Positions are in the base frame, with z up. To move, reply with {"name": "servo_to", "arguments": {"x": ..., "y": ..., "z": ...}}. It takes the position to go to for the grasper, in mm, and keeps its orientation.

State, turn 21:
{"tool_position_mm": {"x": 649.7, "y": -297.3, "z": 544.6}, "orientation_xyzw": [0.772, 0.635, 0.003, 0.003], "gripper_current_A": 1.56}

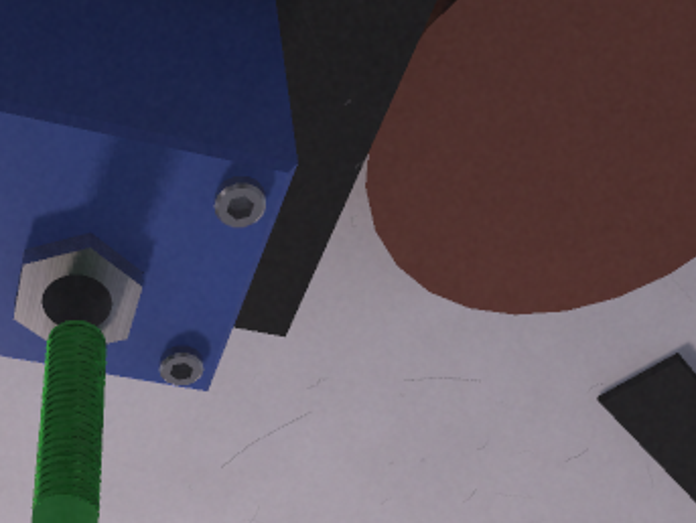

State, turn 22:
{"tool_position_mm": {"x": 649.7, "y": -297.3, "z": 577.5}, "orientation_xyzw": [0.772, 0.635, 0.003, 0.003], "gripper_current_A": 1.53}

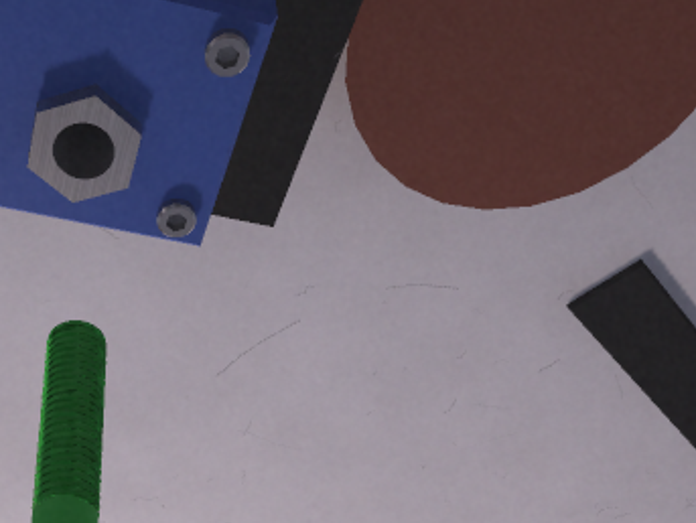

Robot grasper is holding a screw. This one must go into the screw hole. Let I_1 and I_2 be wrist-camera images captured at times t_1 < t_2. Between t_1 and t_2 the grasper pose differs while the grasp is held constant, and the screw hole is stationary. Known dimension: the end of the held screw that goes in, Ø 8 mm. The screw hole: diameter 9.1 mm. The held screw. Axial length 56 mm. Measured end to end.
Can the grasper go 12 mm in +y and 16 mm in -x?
{"name": "servo_to", "arguments": {"x": 633.7, "y": -285.3, "z": 577.5}}

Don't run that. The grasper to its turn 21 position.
{"name": "servo_to", "arguments": {"x": 649.7, "y": -297.3, "z": 544.6}}
